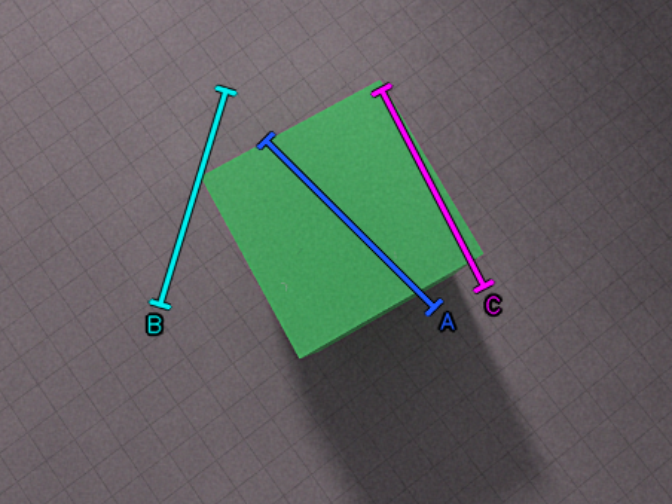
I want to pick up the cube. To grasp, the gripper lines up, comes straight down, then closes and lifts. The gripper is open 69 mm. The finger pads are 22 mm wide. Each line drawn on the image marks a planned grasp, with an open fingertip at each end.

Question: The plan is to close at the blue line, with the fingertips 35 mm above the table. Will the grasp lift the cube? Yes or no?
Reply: Yes
